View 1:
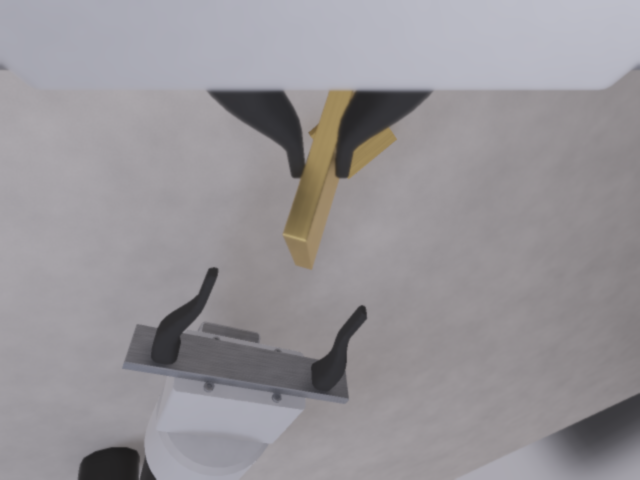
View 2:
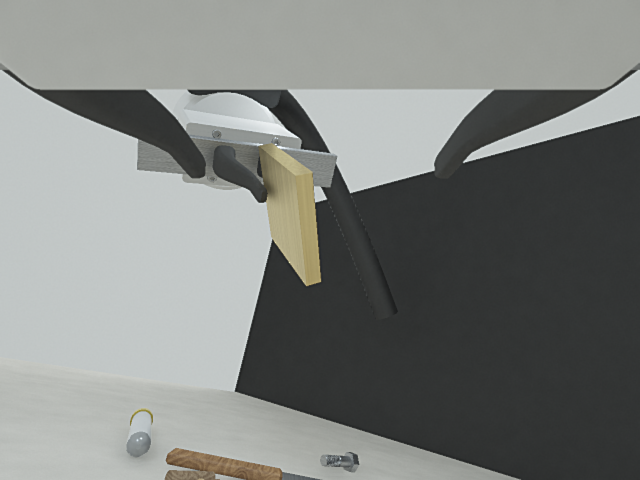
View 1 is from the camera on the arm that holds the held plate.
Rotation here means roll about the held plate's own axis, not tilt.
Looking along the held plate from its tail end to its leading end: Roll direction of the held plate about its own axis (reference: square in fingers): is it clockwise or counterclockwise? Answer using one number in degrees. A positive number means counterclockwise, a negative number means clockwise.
-16
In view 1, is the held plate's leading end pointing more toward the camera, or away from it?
away
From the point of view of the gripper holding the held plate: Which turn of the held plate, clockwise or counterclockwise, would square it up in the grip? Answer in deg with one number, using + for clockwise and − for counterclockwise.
-16
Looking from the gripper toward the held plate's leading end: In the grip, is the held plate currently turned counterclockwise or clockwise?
clockwise
